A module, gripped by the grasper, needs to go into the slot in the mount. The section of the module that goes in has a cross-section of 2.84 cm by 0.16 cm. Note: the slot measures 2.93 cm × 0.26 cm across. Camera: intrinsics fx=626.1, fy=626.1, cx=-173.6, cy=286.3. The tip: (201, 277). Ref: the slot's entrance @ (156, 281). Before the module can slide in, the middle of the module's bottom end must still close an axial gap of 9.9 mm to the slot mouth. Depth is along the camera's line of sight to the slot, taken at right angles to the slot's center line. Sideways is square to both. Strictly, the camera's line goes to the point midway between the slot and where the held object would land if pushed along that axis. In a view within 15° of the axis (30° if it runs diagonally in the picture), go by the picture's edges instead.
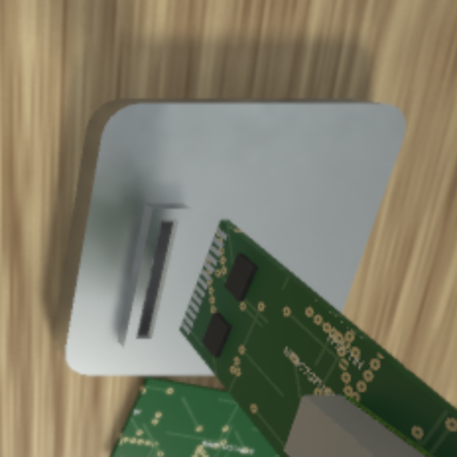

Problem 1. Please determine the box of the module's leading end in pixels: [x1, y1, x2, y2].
[178, 218, 227, 329]
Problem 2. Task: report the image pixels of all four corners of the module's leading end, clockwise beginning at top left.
(220, 218), (227, 218), (185, 329), (178, 329)
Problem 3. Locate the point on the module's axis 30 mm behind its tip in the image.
(286, 365)
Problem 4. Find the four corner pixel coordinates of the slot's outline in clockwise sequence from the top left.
(164, 222), (175, 222), (149, 336), (139, 336)
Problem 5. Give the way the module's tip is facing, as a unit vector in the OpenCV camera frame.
[0.00, -0.54, 0.84]
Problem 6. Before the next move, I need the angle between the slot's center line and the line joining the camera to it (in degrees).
35.1 degrees
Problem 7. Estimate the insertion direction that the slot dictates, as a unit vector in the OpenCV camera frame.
[0.00, -0.39, 0.92]
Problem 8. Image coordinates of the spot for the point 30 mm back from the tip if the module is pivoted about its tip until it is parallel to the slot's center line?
(296, 341)
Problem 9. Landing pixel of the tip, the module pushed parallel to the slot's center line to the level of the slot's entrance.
(178, 261)
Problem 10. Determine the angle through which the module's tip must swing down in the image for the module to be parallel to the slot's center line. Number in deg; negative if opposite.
8.1
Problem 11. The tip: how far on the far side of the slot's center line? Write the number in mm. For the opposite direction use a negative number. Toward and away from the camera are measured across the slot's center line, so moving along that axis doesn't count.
0.5
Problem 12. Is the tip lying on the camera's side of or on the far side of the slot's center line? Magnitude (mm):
far side, 0.5 mm
